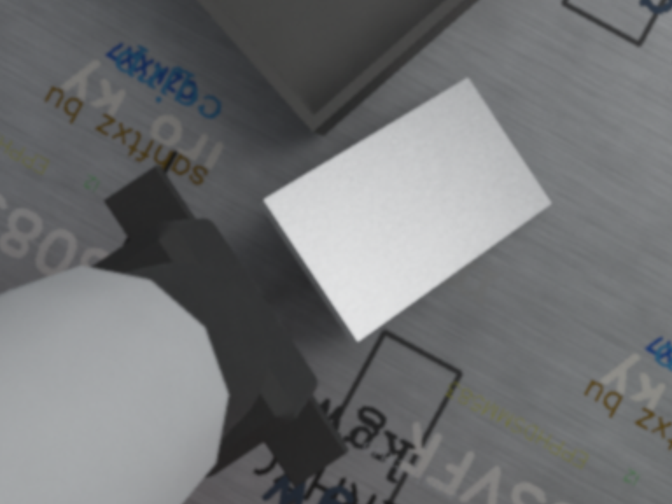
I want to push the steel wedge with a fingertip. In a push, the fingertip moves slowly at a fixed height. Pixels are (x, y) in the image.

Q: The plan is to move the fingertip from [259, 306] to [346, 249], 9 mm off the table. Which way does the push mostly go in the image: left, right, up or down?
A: right

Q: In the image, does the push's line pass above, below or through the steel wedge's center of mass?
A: Through it

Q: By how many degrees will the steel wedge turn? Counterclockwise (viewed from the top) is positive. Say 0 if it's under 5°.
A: 0
